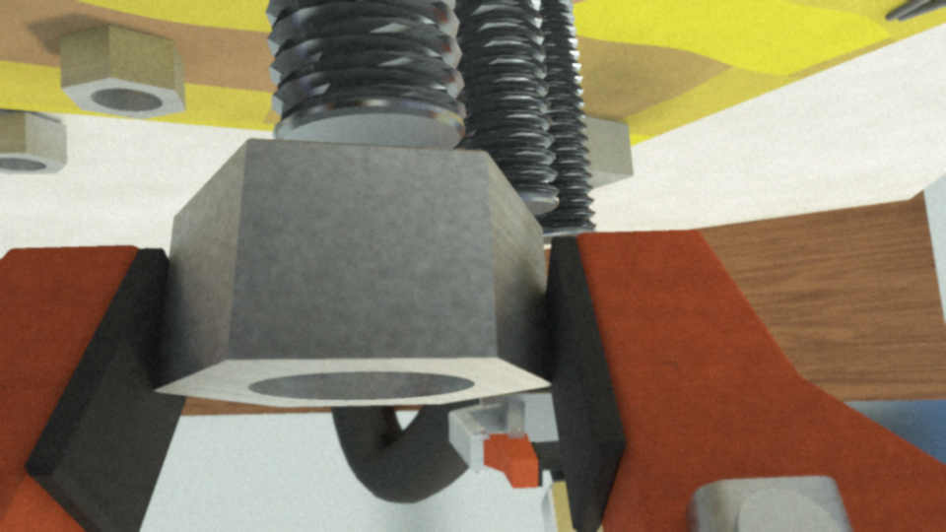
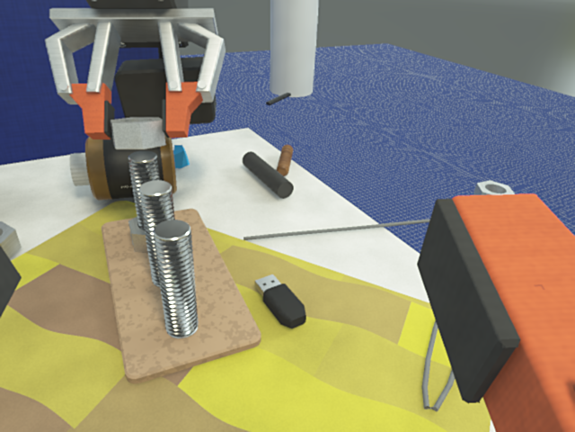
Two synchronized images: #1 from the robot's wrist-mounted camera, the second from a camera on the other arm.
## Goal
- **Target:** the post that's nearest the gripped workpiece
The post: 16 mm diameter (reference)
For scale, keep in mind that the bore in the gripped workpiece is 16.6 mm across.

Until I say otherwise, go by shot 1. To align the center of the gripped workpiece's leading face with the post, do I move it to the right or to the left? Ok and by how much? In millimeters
0.9 mm right

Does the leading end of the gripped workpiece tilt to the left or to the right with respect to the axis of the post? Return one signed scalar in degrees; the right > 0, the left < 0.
5

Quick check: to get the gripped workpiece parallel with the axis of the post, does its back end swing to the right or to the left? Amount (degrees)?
5° right

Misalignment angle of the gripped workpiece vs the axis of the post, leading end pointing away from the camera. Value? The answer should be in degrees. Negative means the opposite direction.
12

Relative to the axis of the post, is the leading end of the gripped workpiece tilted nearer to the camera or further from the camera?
Further
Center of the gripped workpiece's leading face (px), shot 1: [367, 219]
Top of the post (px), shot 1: [373, 143]
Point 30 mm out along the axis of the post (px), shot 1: [399, 517]
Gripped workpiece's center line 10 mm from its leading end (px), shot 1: [365, 340]
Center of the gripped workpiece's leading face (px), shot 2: [139, 145]
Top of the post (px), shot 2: [142, 155]
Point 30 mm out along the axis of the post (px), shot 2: [135, 102]
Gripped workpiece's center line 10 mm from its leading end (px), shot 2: [137, 126]
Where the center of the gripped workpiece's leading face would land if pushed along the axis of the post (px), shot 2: [141, 155]
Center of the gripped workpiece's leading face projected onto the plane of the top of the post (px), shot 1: [362, 144]
